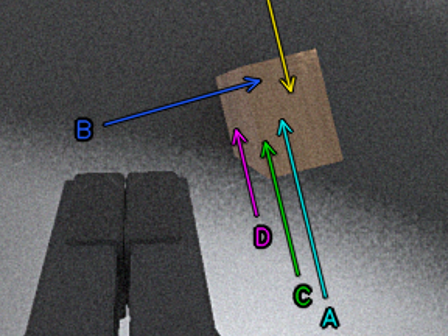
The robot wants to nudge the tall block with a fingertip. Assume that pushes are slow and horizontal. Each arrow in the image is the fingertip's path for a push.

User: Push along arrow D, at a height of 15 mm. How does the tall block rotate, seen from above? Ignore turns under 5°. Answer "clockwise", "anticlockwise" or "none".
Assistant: clockwise
